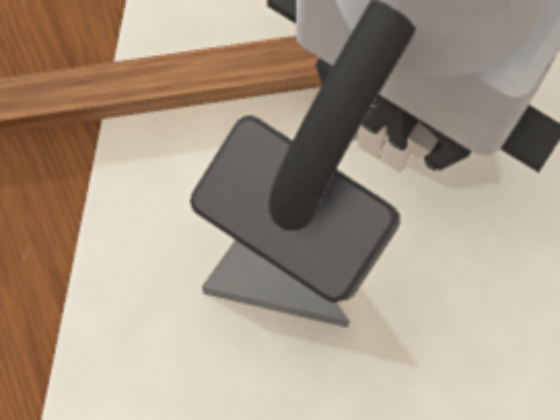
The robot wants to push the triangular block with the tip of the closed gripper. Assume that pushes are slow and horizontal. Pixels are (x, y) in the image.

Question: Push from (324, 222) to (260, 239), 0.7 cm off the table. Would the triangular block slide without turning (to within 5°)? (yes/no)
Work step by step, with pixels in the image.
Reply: In the image, it goes mostly left.
The center of mass is at (271, 272).
The push's line passes above the center of mass.
Pushing left, above the center of mass, turns it counterclockwise.
Answer: no
